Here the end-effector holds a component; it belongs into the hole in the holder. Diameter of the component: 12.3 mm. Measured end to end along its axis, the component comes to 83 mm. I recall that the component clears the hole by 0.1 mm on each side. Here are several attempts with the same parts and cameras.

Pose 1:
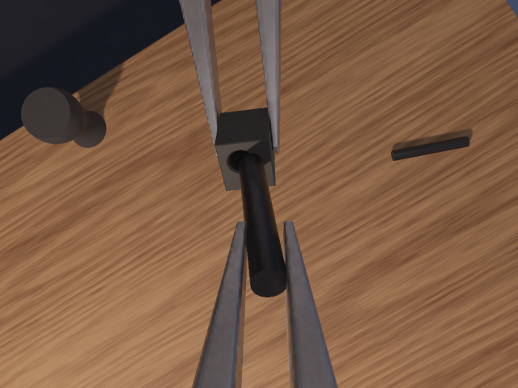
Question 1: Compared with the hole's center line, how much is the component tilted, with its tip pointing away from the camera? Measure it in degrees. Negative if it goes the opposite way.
+8
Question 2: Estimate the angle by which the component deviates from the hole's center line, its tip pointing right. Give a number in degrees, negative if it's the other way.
-5
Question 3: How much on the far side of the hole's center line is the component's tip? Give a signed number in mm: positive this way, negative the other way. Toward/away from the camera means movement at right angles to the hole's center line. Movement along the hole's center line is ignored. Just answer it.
-1.3
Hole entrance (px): (241, 162)
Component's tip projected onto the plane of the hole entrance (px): (251, 160)
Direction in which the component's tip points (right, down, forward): [-0.10, -0.52, 0.85]

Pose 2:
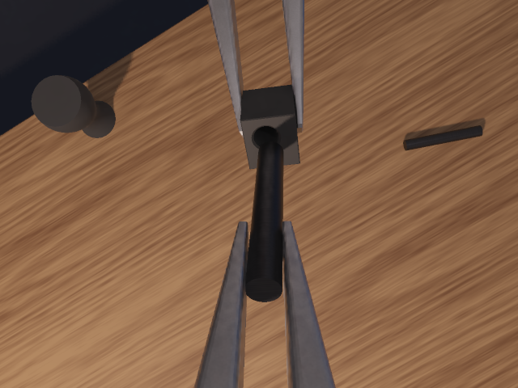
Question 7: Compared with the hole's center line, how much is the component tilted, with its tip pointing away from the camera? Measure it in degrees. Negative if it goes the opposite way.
+1
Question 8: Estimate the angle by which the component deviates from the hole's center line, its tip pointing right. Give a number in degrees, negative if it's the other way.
+2
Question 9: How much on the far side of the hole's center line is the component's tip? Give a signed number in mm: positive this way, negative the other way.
+3.7
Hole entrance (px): (266, 138)
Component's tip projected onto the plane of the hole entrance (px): (270, 144)
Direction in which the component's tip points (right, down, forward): [0.04, -0.62, 0.78]
